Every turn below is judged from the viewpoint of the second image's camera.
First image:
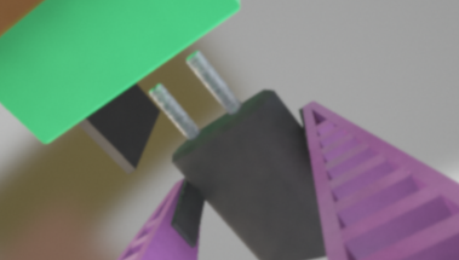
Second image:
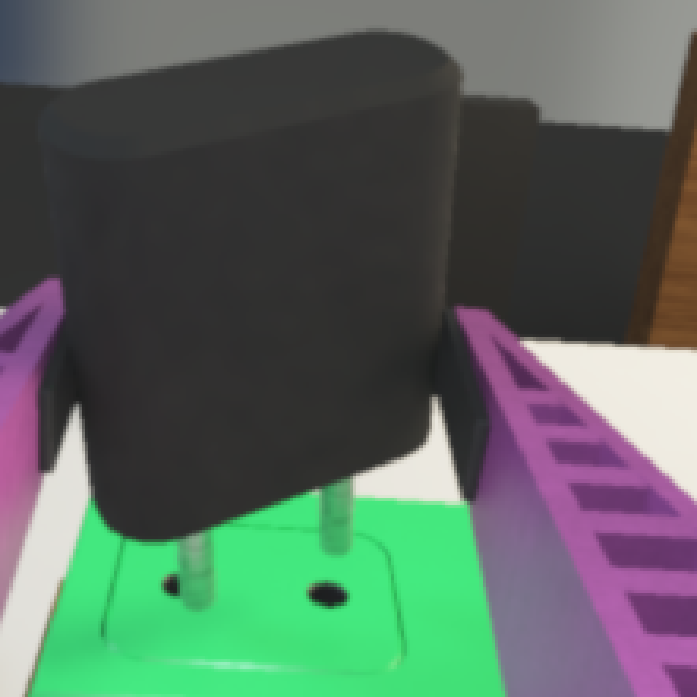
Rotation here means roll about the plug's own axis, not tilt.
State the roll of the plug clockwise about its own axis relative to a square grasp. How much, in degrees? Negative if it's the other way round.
-28

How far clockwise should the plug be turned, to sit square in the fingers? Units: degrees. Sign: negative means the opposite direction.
28
